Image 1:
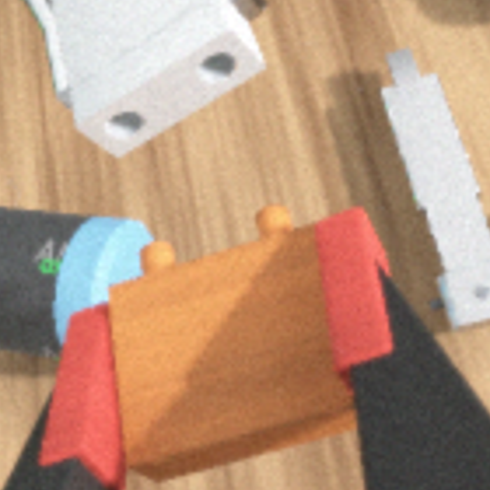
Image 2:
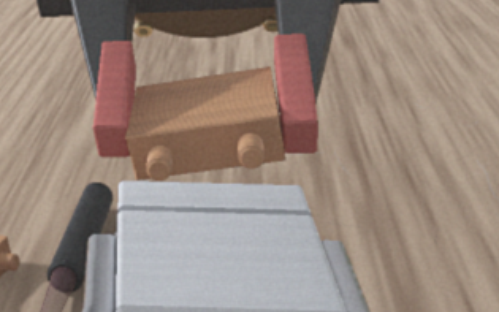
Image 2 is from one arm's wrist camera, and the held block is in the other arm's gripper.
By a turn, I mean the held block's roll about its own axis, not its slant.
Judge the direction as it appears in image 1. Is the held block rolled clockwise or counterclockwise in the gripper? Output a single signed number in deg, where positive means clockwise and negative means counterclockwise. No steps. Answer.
7

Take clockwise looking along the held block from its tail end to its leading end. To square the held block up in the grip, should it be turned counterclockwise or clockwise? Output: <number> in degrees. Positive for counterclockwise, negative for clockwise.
7
